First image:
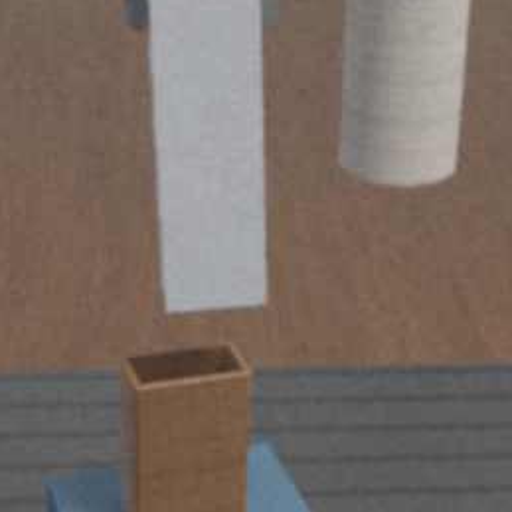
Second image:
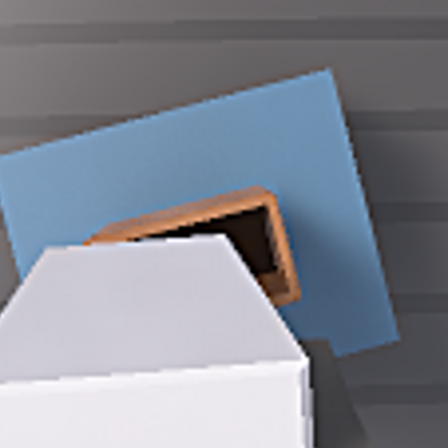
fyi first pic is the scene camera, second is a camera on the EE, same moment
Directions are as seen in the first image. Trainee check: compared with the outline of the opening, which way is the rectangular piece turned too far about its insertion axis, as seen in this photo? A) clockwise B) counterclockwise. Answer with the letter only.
A

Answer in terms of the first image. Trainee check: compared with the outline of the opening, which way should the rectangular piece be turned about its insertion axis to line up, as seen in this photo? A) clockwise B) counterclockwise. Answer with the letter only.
B

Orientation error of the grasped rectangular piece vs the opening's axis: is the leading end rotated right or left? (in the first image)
Right

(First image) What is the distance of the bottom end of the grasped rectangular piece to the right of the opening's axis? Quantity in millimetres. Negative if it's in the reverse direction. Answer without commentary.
7

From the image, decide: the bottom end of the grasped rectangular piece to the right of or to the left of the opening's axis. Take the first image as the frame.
Right

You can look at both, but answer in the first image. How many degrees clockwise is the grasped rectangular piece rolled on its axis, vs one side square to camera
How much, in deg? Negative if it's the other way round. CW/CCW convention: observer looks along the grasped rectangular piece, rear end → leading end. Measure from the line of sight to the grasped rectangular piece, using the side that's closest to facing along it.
-6

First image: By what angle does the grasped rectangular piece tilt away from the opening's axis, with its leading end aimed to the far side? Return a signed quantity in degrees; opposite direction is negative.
-1
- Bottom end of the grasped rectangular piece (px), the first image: (214, 301)
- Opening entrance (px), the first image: (185, 364)
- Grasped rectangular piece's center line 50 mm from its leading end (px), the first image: (207, 112)
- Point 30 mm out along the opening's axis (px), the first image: (185, 260)
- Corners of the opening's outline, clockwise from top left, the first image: (126, 358), (227, 344), (244, 370), (140, 384)
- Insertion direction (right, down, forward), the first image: [-0.04, 0.87, 0.49]
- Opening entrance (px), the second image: (191, 271)
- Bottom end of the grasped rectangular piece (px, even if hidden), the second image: (138, 281)
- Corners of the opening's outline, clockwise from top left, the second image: (93, 249), (267, 203), (290, 292), (117, 337)
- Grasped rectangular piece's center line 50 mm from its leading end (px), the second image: (137, 337)
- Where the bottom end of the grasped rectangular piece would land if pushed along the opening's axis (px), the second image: (144, 270)
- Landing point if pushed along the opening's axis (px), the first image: (213, 364)

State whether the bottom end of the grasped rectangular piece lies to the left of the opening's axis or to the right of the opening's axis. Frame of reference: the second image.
Left

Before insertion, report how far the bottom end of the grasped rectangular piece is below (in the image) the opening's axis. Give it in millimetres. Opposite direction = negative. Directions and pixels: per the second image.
0
